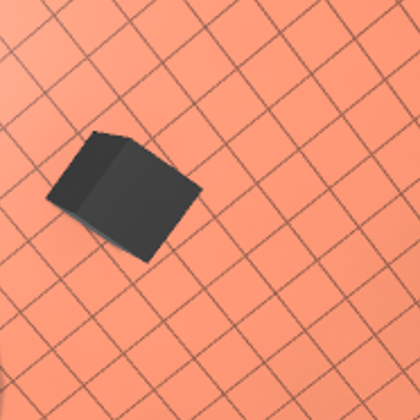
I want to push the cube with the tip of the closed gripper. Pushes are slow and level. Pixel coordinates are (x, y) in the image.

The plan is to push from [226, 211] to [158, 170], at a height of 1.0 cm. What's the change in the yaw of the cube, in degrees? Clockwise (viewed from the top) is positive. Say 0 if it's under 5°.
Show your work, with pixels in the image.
In the image, it goes mostly left.
The center of mass is at [119, 194]. Projected to the push's height, it's at [110, 190].
The push's line passes above the center of mass.
Pushing left, above the center of mass, turns it counterclockwise.
Answer: -17
